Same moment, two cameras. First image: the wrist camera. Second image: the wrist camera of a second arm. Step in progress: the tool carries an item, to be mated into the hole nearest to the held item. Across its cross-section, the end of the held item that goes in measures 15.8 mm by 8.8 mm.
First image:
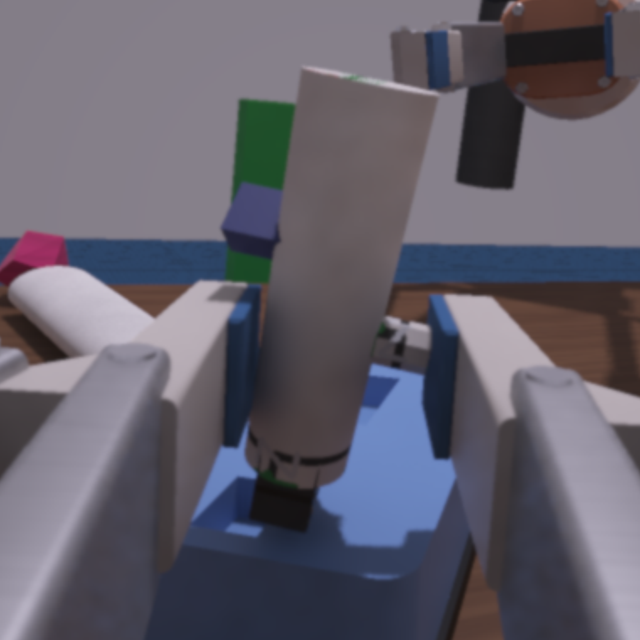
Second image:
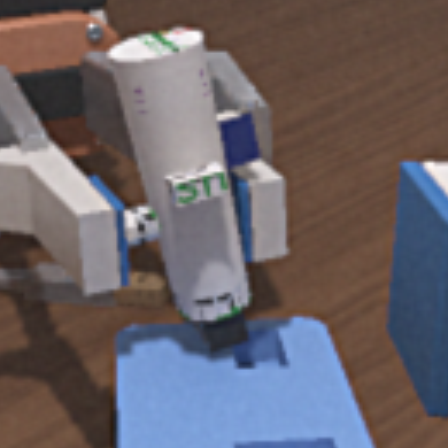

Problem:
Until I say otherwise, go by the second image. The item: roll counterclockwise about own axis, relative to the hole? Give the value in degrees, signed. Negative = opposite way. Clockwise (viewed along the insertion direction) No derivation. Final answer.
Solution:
10
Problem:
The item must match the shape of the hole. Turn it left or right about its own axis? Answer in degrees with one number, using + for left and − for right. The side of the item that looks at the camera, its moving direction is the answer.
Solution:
10
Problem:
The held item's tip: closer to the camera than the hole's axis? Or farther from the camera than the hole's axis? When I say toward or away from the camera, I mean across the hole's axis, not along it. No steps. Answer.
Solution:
Farther
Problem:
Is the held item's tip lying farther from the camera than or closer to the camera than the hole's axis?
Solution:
Farther
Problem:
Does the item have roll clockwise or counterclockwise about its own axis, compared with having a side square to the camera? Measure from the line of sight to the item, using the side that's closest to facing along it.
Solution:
Counterclockwise
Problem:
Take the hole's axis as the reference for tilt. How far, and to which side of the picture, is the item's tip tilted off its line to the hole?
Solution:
11° to the right
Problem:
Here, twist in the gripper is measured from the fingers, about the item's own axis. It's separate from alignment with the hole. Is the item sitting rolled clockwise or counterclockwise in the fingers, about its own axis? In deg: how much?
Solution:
6 degrees clockwise
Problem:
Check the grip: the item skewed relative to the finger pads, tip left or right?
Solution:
Right
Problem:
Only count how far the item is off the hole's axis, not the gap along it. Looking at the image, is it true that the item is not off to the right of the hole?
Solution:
Yes
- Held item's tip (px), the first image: (286, 501)
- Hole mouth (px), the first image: (246, 504)
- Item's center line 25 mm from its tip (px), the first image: (317, 350)
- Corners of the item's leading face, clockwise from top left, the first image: (270, 472), (320, 484), (305, 533), (249, 520)
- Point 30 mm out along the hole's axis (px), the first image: (245, 321)
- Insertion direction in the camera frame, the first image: [-0.02, 0.99, 0.16]
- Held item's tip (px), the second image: (220, 333)
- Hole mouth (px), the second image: (257, 348)
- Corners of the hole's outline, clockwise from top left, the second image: (228, 331), (277, 328), (289, 366), (236, 368)
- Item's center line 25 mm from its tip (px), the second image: (196, 226)
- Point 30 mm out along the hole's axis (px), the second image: (256, 215)
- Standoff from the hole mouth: 3 mm
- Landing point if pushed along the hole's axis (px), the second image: (220, 345)
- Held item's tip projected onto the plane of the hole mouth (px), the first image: (286, 518)
